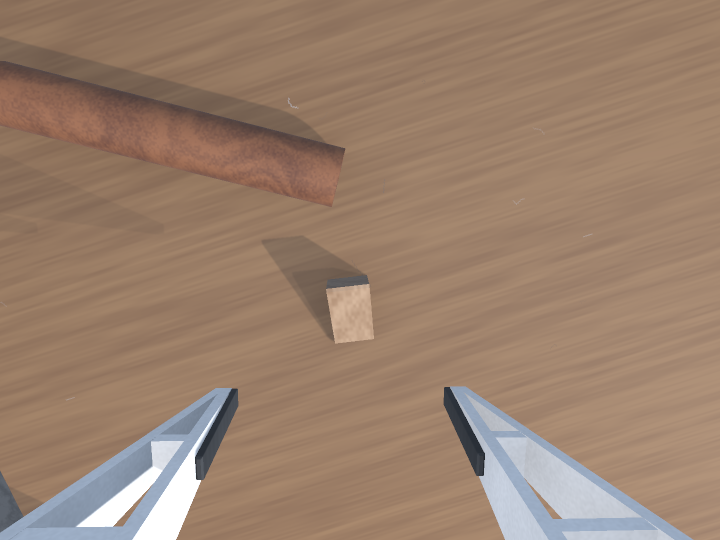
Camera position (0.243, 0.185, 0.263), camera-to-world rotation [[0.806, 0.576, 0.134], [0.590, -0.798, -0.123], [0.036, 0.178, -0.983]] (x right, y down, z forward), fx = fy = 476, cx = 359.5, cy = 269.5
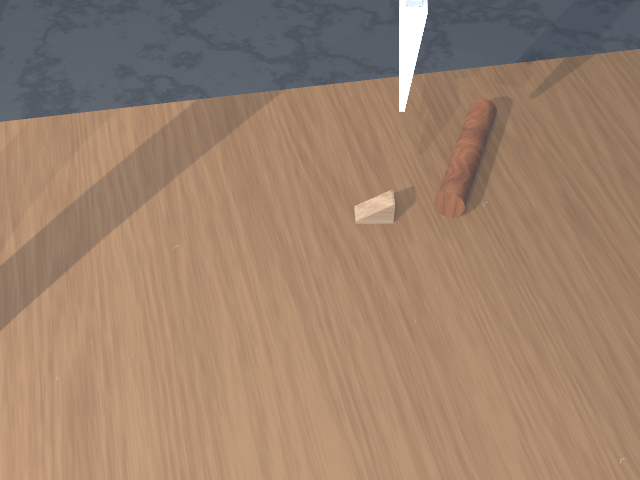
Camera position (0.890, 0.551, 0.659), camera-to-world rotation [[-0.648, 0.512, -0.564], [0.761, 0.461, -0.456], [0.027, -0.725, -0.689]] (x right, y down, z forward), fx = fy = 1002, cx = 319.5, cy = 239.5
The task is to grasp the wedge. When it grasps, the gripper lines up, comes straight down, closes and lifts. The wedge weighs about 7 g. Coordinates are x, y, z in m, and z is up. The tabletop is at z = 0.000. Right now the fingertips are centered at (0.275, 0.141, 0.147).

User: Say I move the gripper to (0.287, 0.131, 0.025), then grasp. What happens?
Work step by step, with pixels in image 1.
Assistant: Open fingertips: (297, 320) and (399, 320)
Their height above the table: 0.025 m
Way in: clear.
Between the pads: nothing. They close 0.008 m short of it.
Answer: The fingers miss it, and close on air.

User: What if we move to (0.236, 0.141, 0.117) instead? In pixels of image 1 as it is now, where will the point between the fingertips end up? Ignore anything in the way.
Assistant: (240, 286)

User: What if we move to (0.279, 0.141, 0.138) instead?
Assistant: (352, 389)

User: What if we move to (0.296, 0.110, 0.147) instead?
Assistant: (339, 525)

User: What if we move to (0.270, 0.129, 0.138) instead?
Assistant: (303, 405)

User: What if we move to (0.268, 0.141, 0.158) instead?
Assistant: (318, 400)

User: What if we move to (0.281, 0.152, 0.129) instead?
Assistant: (381, 351)

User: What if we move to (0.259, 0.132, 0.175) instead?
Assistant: (248, 447)

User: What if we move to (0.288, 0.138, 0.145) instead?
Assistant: (374, 426)
